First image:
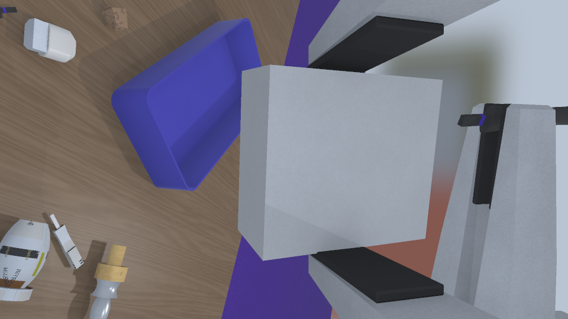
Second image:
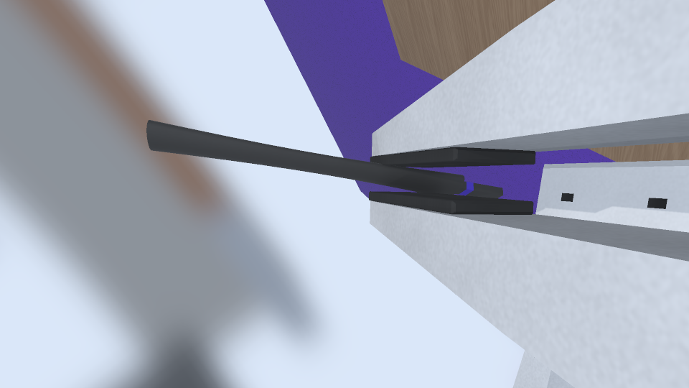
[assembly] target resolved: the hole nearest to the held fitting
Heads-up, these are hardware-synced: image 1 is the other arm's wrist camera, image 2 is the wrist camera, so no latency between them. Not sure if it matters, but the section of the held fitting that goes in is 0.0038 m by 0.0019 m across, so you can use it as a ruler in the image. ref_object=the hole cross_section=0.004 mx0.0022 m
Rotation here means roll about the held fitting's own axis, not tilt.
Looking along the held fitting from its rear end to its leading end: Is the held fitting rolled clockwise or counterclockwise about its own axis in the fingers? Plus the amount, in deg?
22° counterclockwise
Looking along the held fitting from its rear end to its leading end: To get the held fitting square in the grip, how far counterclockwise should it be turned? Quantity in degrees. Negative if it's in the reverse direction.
-22
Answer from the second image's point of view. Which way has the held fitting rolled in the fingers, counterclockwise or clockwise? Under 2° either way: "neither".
Counterclockwise
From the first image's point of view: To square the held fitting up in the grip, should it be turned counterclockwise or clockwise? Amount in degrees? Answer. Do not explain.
22° counterclockwise
